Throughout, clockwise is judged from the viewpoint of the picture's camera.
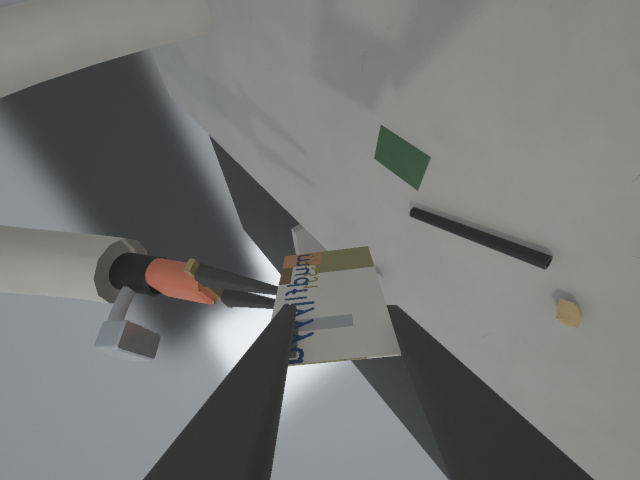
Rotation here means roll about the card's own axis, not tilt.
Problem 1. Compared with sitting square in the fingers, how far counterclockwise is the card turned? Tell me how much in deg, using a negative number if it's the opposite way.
8
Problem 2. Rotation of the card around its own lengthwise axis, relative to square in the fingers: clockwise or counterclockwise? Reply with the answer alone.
Counterclockwise
